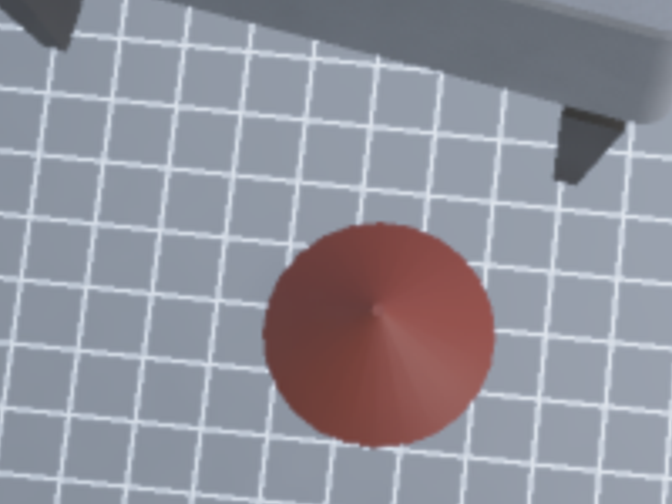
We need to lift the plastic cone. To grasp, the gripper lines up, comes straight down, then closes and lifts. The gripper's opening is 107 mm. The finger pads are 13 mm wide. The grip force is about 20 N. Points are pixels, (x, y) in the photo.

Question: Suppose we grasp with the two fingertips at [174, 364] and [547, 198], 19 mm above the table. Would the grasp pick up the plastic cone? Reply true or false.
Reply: false
